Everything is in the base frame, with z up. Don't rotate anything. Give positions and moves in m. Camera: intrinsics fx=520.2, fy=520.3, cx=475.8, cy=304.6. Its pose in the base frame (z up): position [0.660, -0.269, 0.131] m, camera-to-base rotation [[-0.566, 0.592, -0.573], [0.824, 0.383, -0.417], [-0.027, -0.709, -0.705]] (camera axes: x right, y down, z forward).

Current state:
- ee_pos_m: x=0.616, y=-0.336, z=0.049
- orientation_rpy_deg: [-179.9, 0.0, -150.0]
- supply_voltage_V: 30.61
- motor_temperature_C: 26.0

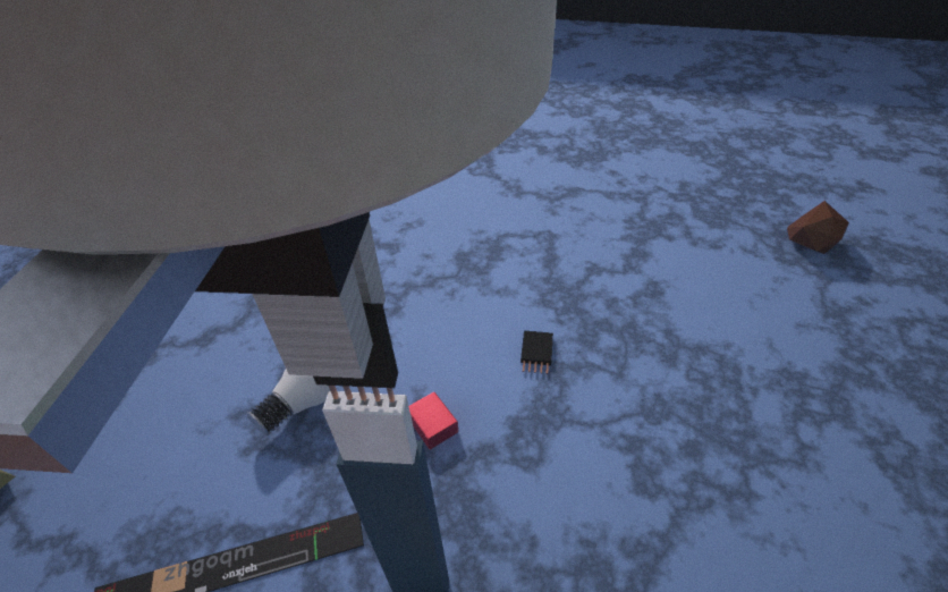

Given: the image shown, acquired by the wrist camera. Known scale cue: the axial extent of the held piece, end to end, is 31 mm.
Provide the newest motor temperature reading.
26.0 C
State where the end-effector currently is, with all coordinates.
x=0.616, y=-0.336, z=0.049
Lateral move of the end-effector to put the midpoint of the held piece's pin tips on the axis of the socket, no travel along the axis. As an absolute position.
x=0.616, y=-0.336, z=0.049
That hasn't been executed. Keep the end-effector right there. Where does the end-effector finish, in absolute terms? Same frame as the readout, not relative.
x=0.616, y=-0.336, z=0.049
